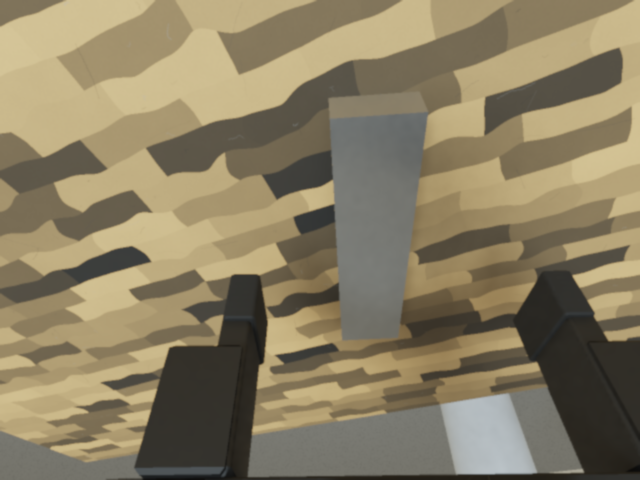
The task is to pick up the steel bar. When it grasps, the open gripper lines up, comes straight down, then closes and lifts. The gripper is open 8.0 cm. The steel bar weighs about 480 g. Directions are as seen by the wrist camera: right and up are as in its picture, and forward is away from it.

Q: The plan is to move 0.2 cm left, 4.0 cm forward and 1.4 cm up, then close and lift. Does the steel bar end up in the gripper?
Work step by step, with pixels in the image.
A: Open fingertips: (274, 251) and (470, 249)
Their height above the table: 2.1 cm
Way in: clear.
Between the pads: nothing. They close 0.6 cm short of it.
Answer: No.
